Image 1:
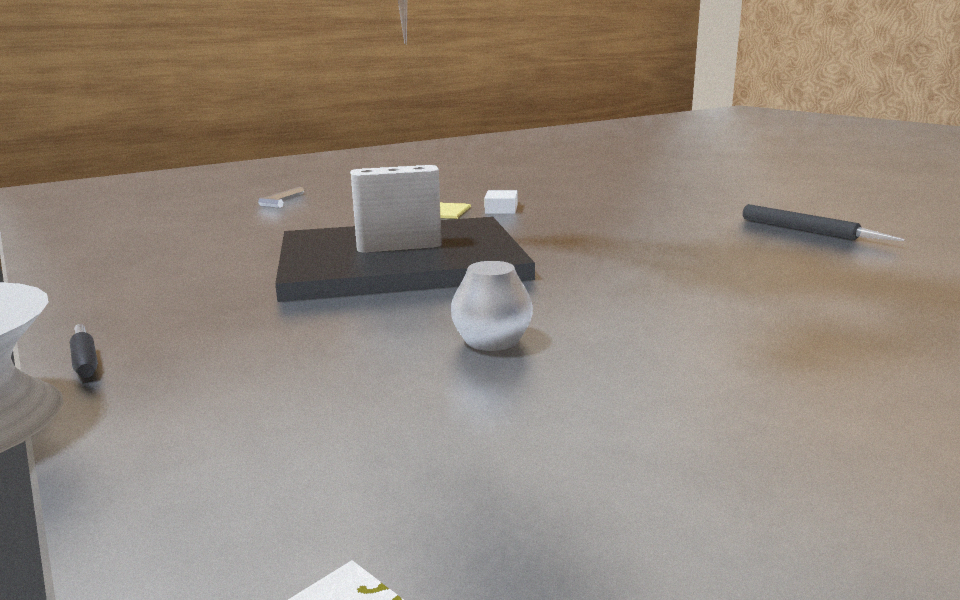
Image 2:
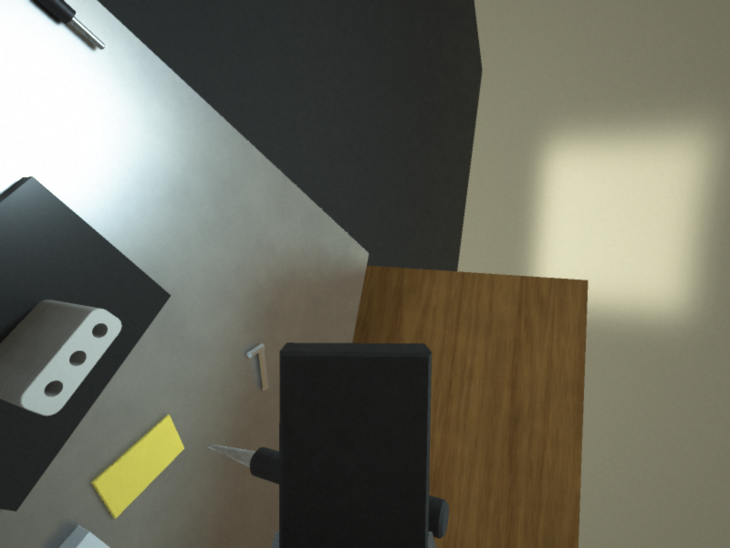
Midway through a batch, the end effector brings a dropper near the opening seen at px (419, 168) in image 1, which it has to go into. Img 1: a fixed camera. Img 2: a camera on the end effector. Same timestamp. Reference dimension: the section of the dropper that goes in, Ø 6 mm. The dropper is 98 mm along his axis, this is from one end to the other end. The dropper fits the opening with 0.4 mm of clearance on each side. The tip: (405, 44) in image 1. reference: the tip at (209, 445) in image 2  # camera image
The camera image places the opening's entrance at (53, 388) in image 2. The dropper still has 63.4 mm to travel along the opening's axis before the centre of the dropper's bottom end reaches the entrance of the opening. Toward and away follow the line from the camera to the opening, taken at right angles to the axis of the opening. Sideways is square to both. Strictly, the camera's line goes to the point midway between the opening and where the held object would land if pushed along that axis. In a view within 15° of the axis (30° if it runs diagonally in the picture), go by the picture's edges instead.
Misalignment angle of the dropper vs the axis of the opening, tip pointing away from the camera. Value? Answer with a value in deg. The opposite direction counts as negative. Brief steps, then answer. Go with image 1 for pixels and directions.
If it were straight, the dropper would be seen about 89° from end-on
It's seen about 86° from end-on
Its rear end leans 89 - 86 = 3° toward the camera, so its tip points away from the camera
Final answer: 3
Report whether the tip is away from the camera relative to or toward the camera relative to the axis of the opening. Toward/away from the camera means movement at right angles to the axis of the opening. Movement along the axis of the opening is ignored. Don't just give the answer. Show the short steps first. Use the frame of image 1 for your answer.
Image 1: tip at (405, 44), opening at (419, 168)
Image 2: tip at (209, 445), opening at (53, 388)
Let g be the gap along the axis, d the offset away from image 1's camera, and s the offset to the right in image 1
s ≈ -4.2 mm
In image 1 it looks 67.9 mm out along the axis: 0.98 g + 0.18 d = 67.9
In image 2 it looks 59.0 mm out along the axis: 0.52 g + 0.84 d - 0.15 s = 59.0
Solving: g = 63.8 mm, d = 30.0 mm
Final answer: Away
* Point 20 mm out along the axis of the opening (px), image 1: (417, 131)
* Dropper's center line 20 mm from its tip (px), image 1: (403, 5)
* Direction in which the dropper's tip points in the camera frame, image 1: [0.03, 0.92, 0.39]
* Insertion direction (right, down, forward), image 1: [0.02, 0.94, 0.35]
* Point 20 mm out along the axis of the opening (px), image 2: (82, 398)
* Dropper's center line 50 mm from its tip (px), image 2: (310, 477)
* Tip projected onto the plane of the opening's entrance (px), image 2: (112, 411)
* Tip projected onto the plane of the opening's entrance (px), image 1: (411, 159)
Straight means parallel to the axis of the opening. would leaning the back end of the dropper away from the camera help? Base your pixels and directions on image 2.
yes
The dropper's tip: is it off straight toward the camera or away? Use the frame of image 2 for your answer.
Away, by 2°.
